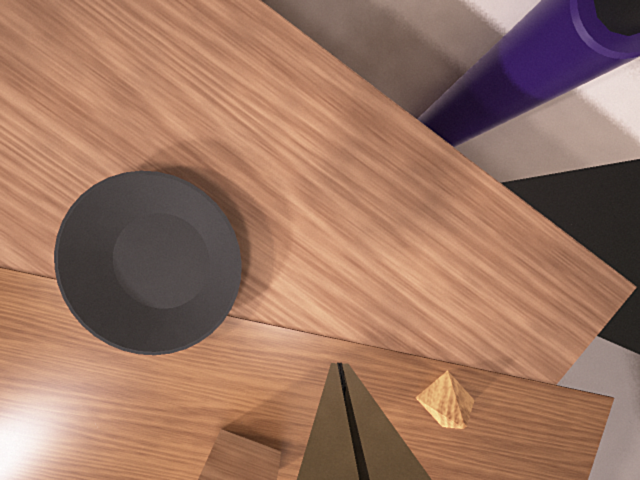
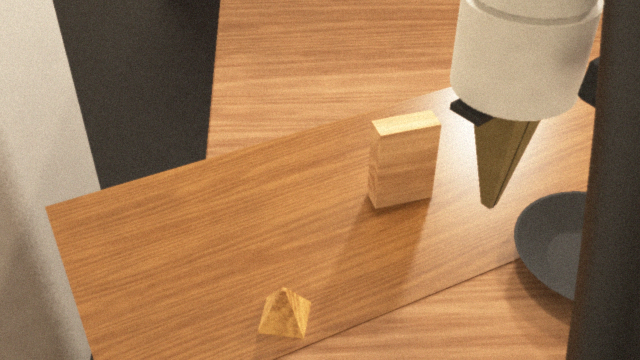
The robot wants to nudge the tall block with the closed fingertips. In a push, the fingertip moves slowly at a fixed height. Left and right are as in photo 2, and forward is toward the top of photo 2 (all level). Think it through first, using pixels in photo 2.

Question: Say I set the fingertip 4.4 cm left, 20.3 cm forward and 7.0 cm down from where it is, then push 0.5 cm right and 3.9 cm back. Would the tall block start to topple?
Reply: Center of mass: (402, 160)
Path: (396, 120) to (405, 143)
The push is 6.9 cm up, and the edge of the base is 1.3 cm past the center of mass.
Tipping takes table friction over about 0.2, and most tables have more.
Answer: Yes
